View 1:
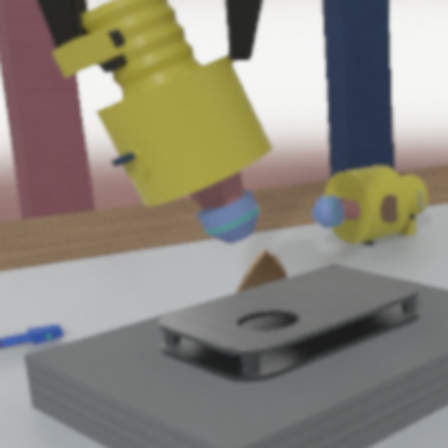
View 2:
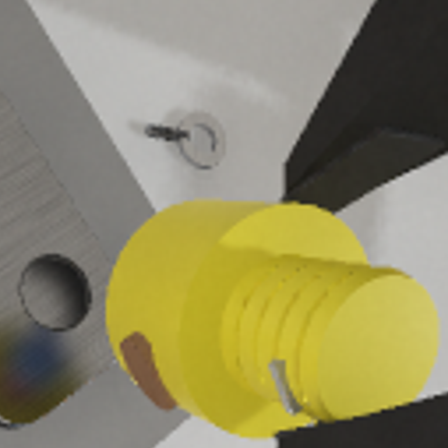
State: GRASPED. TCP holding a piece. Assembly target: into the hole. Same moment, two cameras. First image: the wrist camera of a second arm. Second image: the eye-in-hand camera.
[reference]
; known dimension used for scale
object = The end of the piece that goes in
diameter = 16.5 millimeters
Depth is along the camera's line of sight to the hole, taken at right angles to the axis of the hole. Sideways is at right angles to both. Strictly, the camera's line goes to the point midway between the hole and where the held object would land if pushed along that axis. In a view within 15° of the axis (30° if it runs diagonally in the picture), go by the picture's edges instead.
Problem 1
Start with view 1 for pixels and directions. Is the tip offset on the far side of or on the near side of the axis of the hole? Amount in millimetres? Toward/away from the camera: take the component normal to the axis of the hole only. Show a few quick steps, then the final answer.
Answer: View 1: tip at (241, 237), hole at (268, 320)
View 2: tip at (148, 291), hole at (56, 292)
Let g be the gap along the axis, d the offset away from view 1's camera, and s the offset to the right in view 1
s ≈ -6.1 mm
In view 1 it looks 24.6 mm out along the axis: 0.95 g + 0.32 d = 24.6
In view 2 it looks 17.4 mm out along the axis: 0.46 g - 0.72 d + 0.52 s = 17.4
Solving: g = 29.2 mm, d = -9.9 mm
Answer: Near side, 9.9 mm
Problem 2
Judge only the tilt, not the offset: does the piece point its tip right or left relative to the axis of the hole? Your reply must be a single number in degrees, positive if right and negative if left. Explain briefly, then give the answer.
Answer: Tip at (241, 237)
50 mm back along its center line: (159, 74)
If it were straight, that would be at (226, 60)
The difference has a component of 68.9 px left
At about 3.79 px/mm, that's 68.9 / 3.79 = 18.2 mm
Its back end leans asin(18.2 / 50) = 21° that way, so its tip points right
Answer: 21
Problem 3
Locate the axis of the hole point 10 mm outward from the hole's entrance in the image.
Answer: (266, 289)
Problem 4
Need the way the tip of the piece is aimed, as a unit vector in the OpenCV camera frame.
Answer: [0.37, 0.87, 0.32]
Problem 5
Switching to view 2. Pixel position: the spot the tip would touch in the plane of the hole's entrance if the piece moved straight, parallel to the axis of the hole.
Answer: (92, 320)
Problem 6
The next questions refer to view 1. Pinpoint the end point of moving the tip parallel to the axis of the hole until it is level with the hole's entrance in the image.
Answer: (248, 332)
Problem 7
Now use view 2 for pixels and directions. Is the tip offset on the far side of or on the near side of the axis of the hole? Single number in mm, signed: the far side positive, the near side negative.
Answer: 5.2
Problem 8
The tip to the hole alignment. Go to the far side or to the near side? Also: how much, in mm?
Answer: Near side, 5.2 mm
